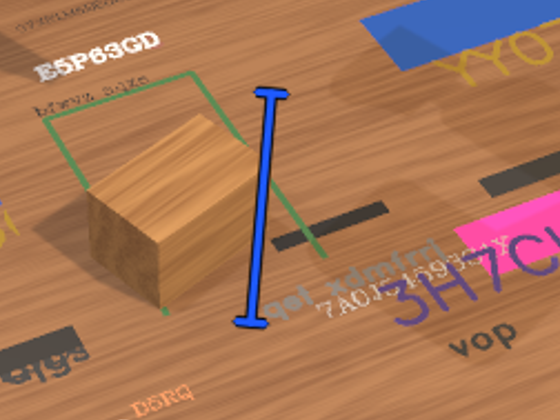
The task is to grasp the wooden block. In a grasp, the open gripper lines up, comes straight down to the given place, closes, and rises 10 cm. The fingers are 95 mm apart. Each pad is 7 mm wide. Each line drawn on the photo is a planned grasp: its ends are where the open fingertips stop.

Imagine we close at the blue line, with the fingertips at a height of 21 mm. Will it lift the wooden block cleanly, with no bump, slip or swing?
No.
